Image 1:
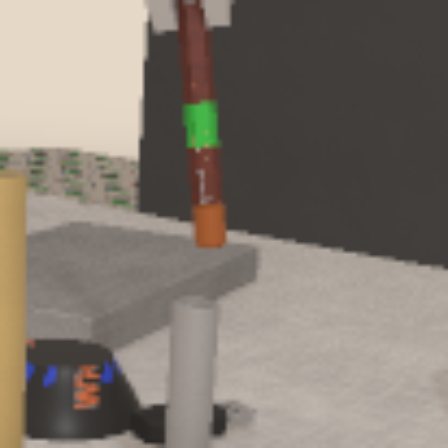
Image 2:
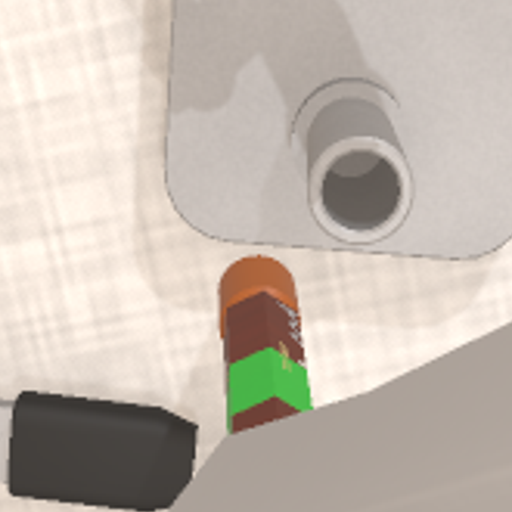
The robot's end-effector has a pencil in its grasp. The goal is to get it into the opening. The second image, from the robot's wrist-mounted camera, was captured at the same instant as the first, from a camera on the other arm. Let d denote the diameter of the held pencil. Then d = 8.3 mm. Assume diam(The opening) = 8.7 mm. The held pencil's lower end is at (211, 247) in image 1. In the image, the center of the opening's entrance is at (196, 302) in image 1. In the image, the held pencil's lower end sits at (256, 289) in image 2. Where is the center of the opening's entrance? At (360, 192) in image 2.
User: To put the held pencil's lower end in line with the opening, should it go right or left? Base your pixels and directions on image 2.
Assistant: Right

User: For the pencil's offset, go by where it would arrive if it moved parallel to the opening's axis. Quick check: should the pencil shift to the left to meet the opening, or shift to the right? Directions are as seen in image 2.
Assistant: It should shift to the right.

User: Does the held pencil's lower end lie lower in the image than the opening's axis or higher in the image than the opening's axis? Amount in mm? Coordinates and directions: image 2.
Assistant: Lower, 8.5 mm

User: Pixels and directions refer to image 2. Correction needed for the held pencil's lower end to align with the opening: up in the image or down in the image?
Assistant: Up

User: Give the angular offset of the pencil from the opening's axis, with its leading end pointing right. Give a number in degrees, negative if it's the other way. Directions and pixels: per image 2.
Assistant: -3

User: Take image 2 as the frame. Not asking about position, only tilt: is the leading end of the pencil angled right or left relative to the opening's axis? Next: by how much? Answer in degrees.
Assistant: Left, 3°

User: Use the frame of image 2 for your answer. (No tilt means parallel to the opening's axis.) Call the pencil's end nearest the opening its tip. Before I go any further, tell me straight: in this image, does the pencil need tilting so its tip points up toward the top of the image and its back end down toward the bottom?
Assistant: No

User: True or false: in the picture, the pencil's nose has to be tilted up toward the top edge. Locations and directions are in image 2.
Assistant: False

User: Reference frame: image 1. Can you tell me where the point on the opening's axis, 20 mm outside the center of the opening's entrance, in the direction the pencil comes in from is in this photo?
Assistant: (200, 225)

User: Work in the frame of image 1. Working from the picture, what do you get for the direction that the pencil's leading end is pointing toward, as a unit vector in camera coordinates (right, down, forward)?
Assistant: [0.08, 1.00, -0.04]

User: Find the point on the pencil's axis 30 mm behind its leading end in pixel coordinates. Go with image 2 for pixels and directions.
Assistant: (267, 402)

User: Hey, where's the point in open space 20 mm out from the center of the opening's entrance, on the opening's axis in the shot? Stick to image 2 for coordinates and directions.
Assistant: (366, 222)

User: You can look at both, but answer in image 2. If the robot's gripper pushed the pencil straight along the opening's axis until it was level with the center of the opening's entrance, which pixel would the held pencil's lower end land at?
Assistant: (259, 267)

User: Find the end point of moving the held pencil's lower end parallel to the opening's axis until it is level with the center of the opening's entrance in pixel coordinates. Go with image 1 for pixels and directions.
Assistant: (208, 291)

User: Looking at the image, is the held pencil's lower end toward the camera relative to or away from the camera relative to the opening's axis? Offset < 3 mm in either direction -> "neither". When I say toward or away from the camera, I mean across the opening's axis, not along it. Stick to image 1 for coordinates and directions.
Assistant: Away

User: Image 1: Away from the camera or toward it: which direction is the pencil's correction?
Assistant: Toward the camera.
